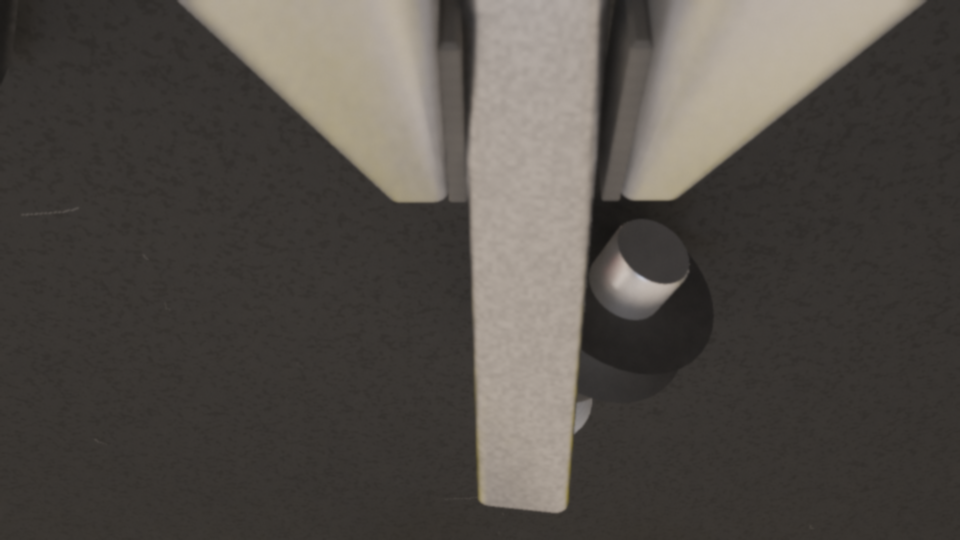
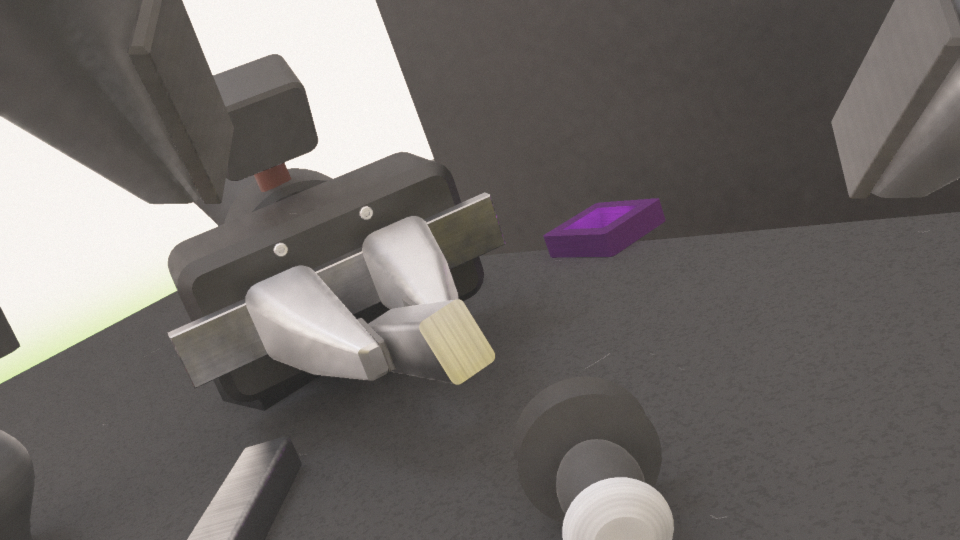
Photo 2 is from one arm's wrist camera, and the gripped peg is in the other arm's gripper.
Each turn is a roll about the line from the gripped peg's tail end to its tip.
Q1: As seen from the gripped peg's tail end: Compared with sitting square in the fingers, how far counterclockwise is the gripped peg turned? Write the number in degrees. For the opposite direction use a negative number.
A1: -8
